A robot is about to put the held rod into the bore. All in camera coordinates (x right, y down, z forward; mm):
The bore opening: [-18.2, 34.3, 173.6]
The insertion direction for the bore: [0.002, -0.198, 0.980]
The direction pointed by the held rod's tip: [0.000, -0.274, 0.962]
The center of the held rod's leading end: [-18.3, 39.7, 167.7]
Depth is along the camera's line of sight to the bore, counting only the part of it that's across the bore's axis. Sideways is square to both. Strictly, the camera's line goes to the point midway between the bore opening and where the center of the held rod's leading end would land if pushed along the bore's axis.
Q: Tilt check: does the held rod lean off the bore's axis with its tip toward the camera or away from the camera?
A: toward
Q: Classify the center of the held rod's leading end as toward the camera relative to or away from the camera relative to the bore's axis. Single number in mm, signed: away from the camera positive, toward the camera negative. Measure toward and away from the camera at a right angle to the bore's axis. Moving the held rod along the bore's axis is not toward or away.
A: 4.0
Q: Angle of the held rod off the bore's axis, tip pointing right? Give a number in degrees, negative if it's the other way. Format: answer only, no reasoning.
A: -1
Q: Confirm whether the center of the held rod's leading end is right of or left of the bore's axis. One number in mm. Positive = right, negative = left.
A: 1.0
